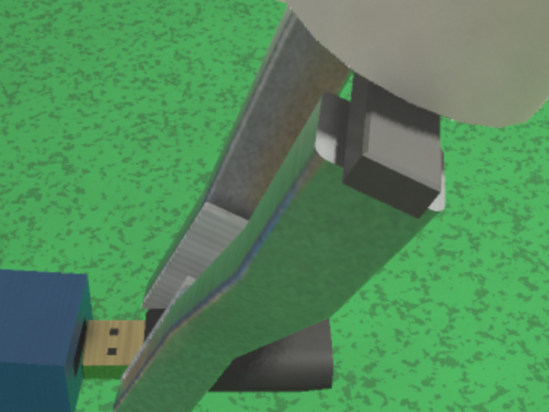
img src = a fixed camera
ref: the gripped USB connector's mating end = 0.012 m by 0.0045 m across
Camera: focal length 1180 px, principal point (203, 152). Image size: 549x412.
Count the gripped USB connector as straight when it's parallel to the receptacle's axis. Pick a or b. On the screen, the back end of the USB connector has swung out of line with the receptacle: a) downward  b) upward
b
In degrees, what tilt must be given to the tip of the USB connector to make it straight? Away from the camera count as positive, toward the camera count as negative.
+4°
